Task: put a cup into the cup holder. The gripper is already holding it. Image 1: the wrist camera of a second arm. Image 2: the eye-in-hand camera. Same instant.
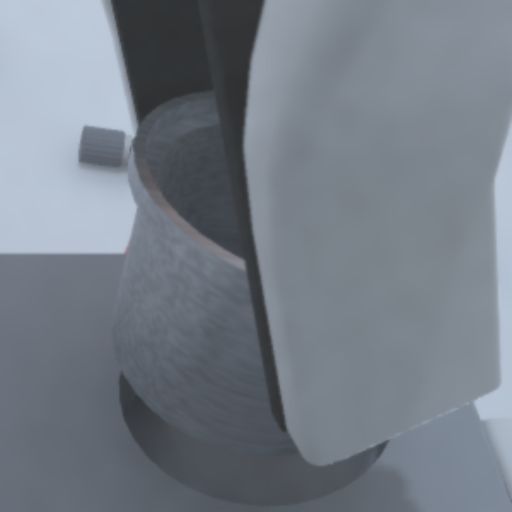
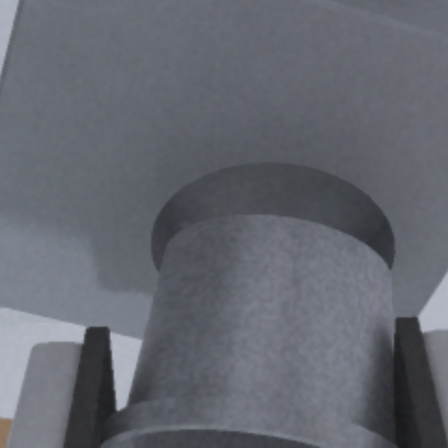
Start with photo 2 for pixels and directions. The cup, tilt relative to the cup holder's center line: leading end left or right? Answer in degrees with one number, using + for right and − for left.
5
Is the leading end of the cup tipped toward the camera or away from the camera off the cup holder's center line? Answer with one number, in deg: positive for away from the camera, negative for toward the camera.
-13
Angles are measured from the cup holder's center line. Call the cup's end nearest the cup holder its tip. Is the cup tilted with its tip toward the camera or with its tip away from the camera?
It's tilted 13° with its tip toward the camera.
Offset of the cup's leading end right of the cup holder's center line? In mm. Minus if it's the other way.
1
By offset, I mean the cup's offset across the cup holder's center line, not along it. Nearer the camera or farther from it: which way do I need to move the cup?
Farther from it.
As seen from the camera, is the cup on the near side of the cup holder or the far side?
near
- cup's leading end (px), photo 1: (234, 345)
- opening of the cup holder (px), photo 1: (256, 380)
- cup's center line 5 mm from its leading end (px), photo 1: (249, 303)
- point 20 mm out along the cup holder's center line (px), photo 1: (264, 198)
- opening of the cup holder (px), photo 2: (272, 251)
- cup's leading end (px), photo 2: (276, 272)
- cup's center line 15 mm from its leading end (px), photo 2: (258, 438)
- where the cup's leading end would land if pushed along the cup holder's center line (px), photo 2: (277, 237)
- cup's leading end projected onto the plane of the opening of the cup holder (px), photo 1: (233, 381)
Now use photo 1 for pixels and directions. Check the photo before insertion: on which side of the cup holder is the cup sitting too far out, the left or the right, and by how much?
The left, 2 mm
